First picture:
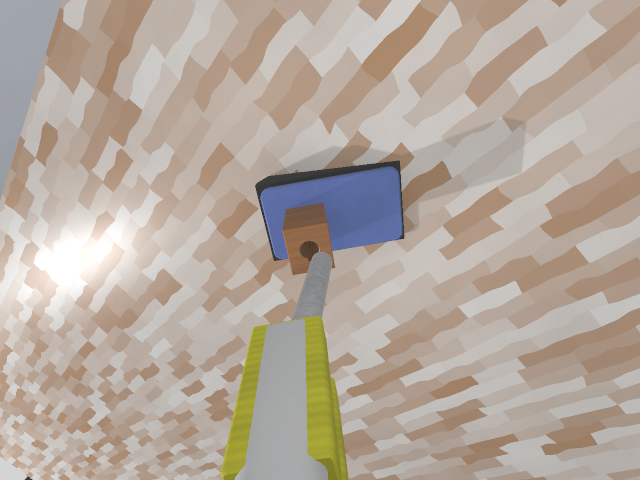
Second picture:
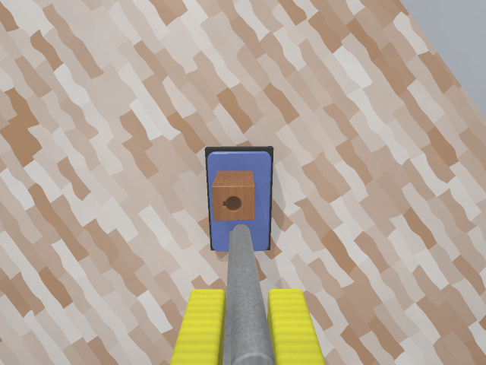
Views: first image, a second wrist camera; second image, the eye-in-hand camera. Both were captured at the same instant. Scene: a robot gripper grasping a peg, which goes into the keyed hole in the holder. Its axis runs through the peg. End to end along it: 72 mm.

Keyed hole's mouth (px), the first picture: [309, 250]
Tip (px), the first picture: [322, 260]
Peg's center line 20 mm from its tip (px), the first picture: [315, 286]
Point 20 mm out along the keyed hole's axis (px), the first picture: [310, 270]
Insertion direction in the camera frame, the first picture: [-0.05, -0.39, 0.92]
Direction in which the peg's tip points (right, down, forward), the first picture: [0.12, -0.37, 0.92]
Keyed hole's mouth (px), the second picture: [233, 204]
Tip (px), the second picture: [241, 232]
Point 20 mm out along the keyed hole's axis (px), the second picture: [231, 220]
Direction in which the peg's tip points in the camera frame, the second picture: [-0.04, -0.14, 0.99]
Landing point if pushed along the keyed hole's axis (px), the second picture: [241, 212]
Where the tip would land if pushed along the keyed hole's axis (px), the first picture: [319, 239]
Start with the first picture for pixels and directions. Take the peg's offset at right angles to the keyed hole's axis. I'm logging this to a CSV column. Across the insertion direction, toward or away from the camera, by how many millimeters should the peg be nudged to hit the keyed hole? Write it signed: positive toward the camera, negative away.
-5.0
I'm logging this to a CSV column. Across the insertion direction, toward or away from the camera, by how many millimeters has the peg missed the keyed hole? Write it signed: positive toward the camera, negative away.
5.0
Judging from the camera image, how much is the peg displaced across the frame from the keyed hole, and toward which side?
5.1 mm toward the right
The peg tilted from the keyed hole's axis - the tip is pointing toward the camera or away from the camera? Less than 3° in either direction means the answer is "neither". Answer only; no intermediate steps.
neither
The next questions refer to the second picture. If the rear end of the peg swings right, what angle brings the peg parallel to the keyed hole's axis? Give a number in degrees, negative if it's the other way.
-1.6
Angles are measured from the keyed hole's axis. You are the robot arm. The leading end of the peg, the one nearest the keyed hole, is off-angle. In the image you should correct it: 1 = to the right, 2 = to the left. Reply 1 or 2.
1
